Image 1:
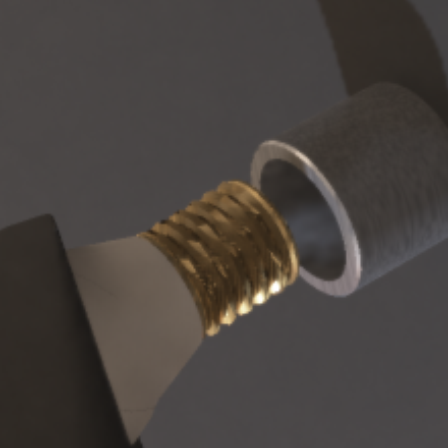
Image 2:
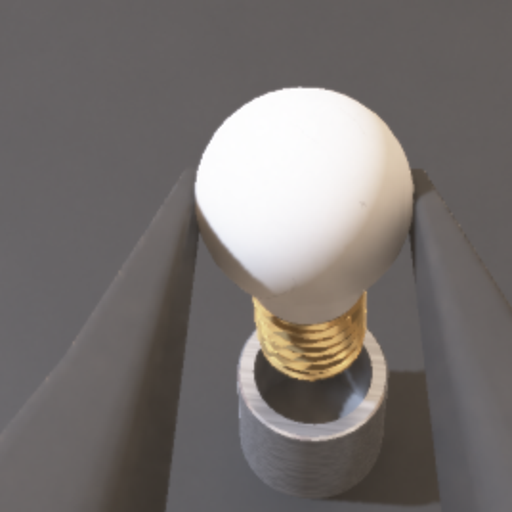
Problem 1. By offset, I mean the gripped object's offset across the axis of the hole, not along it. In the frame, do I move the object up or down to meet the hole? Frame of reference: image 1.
down
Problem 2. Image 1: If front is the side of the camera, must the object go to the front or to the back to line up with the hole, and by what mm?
To the front, 4 mm.
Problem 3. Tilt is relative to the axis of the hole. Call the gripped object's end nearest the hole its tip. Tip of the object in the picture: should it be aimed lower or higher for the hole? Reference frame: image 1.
lower
